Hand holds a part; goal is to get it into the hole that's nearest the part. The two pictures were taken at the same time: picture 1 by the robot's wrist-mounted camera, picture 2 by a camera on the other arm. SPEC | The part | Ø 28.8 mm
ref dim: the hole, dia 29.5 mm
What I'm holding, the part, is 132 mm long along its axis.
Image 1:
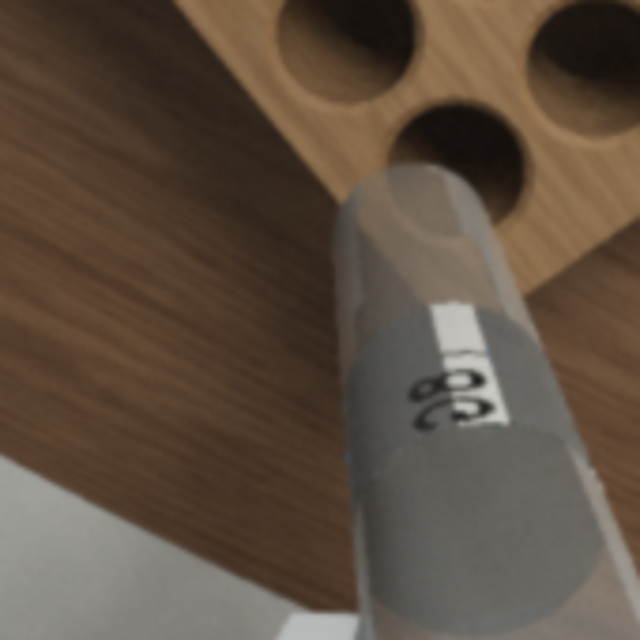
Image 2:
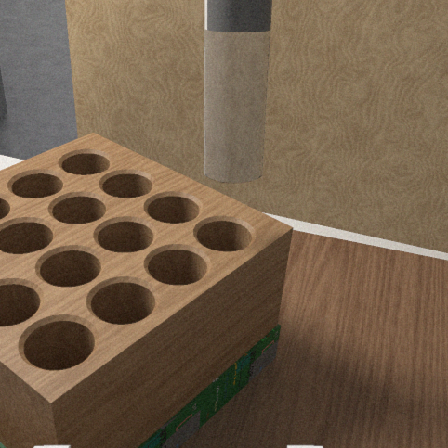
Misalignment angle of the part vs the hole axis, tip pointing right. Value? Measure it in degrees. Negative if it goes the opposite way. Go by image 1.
-11
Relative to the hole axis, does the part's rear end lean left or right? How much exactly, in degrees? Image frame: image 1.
11 deg right
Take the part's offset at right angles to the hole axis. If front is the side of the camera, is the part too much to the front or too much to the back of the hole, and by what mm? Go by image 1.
Too much to the back, 2.1 mm.
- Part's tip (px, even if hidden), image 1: x=411, y=237
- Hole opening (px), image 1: x=455, y=174
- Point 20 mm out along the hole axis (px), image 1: x=446, y=204
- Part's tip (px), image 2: x=233, y=174
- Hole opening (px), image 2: x=224, y=233
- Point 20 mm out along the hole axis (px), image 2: x=227, y=200
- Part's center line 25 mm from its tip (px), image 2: x=234, y=123
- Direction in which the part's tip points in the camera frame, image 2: [-0.01, 0.88, 0.47]
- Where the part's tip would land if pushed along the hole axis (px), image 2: x=227, y=237
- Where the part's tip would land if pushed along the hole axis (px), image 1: x=433, y=177
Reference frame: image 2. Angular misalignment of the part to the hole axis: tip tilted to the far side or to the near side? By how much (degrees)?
11 deg to the near side
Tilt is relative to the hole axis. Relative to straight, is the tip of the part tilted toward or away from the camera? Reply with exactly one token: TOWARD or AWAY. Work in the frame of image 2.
TOWARD
